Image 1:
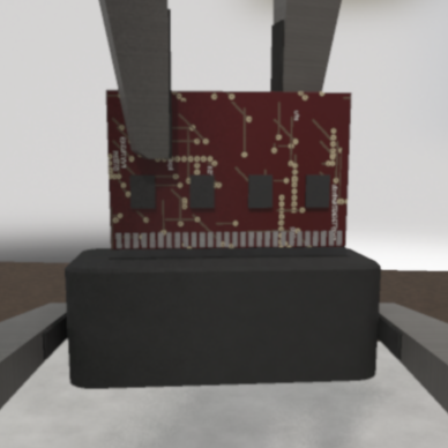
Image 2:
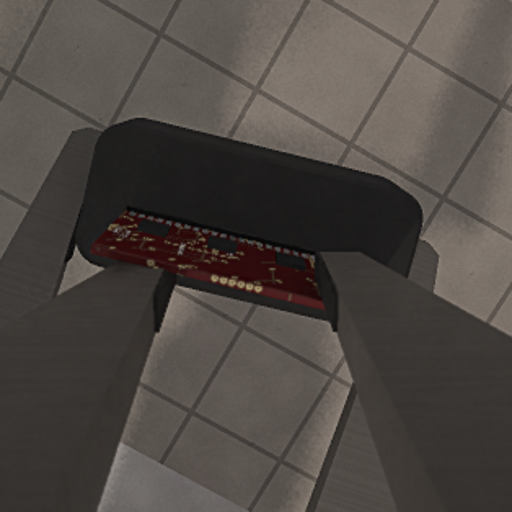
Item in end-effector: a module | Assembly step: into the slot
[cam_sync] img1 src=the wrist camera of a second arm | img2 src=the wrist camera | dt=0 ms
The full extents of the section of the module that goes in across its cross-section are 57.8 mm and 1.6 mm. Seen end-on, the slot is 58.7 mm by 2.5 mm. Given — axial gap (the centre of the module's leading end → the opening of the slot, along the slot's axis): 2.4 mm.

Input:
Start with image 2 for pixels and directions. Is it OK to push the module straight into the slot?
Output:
Yes. It's lined up and straight, so push it straight in.
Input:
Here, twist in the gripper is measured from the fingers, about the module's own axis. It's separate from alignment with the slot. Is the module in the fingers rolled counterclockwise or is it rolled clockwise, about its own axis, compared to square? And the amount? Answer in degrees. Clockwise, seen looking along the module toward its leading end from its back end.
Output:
14.1° clockwise
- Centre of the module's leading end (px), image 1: (230, 247)
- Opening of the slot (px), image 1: (231, 257)
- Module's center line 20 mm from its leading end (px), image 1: (230, 165)
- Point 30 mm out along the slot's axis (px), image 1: (232, 132)
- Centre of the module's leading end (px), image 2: (253, 244)
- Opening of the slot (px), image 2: (254, 243)
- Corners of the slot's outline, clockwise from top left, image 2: (126, 206), (384, 268), (381, 279), (124, 217)
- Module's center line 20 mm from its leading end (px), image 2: (254, 266)
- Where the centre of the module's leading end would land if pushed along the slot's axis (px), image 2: (253, 242)
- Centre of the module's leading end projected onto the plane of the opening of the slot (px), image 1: (230, 257)
